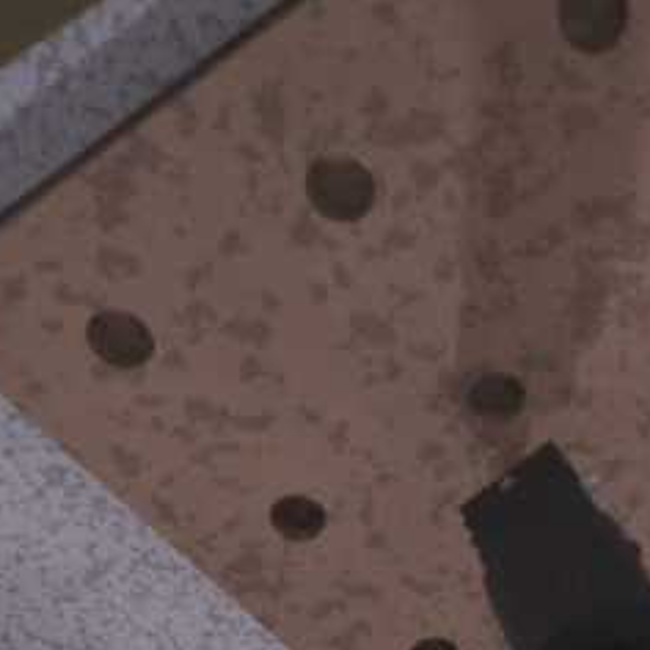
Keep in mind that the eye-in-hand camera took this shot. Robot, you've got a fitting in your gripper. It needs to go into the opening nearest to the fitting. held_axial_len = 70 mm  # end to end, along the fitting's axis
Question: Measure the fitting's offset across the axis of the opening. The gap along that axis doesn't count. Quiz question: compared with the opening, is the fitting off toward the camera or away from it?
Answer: Away from it
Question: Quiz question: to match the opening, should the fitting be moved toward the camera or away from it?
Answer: Toward it
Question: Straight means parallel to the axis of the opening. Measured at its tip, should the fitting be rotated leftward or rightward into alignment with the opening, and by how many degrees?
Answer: Rightward, 12.6°
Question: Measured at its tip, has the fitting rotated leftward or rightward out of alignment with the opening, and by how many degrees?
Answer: Leftward, 12.6°
